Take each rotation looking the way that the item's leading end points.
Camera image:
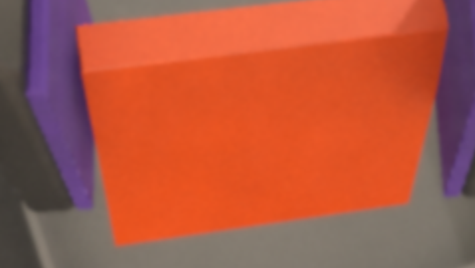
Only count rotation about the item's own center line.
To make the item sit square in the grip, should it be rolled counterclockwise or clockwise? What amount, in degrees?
8° clockwise
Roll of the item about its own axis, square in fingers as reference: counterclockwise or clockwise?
Counterclockwise
